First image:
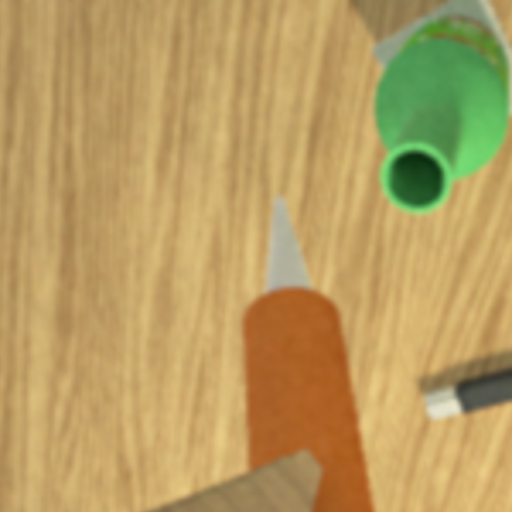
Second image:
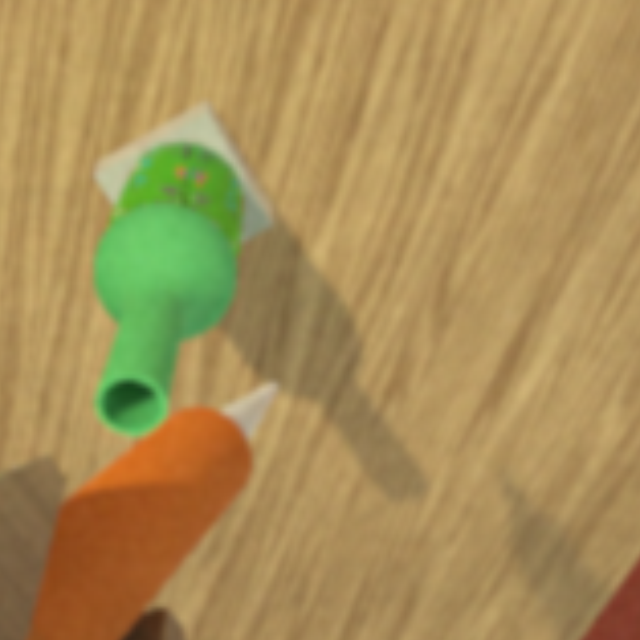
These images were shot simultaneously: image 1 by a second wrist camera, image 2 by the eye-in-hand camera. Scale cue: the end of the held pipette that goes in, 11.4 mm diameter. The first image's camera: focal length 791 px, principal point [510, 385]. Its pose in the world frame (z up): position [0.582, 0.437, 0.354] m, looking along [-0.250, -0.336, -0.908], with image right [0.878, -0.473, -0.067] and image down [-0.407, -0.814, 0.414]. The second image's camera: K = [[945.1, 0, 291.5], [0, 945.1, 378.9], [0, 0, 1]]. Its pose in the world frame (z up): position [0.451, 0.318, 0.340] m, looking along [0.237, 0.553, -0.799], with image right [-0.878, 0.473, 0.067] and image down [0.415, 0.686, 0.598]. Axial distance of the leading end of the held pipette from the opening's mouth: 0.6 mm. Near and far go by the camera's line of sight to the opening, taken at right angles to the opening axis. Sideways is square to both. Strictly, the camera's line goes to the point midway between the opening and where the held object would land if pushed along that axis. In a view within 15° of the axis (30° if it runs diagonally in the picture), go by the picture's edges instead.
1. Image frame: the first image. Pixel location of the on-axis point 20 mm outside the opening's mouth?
[405, 206]
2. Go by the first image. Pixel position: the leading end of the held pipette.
[279, 201]
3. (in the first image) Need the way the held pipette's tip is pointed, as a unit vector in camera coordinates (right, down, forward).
[-0.26, -0.69, 0.68]
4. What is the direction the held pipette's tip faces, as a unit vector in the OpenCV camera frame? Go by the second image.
[0.26, -0.26, 0.93]
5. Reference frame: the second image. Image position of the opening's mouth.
[131, 405]
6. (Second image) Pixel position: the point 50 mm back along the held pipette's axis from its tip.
[195, 464]
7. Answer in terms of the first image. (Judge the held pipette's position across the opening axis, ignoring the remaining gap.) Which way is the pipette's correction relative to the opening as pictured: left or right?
Right
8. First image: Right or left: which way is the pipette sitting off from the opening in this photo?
left
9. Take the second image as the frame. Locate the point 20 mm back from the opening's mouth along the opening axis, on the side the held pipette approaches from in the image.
[117, 455]
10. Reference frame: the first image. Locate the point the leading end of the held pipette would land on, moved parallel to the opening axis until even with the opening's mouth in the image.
[279, 200]
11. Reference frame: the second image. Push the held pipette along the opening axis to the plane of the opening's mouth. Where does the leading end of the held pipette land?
[273, 385]
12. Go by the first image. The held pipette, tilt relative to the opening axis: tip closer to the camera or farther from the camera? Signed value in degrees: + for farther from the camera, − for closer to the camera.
-3
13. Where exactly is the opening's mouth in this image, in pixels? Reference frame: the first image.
[416, 179]
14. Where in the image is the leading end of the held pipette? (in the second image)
[273, 387]
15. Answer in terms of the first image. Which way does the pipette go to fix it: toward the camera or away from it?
Toward the camera, 23 mm.
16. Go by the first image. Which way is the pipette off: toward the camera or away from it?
Away from the camera, 23 mm.
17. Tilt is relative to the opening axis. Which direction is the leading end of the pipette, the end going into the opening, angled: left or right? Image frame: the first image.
left
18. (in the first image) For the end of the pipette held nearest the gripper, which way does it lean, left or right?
right
